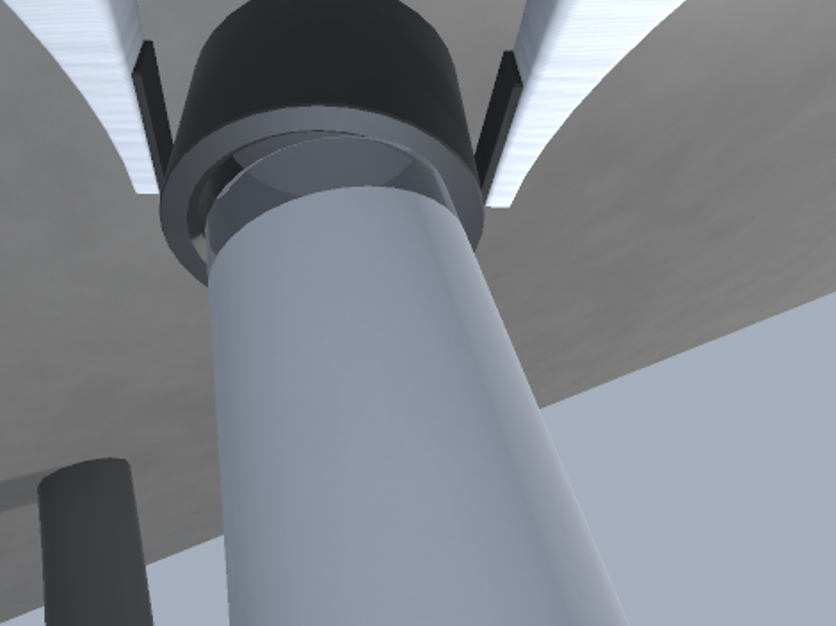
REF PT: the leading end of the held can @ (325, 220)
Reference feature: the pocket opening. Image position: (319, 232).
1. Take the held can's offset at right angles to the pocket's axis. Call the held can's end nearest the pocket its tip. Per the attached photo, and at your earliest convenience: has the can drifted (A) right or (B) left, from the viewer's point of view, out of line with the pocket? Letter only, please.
A
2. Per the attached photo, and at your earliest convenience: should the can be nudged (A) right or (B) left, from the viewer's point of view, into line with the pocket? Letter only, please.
B
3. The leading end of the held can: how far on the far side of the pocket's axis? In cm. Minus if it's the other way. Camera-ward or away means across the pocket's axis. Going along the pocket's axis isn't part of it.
-0.9
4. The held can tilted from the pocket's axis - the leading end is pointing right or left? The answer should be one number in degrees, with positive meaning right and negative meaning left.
-11
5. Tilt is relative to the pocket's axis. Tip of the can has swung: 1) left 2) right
1
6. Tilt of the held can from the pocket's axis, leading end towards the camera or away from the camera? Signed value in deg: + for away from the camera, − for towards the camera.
-1
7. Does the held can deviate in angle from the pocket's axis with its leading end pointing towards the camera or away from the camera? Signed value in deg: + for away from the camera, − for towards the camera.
-1
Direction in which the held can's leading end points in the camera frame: [-0.14, -0.73, 0.67]
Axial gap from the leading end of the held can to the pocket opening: 0.5 cm
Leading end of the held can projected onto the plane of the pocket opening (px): (326, 202)
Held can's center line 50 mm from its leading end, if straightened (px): (320, 492)
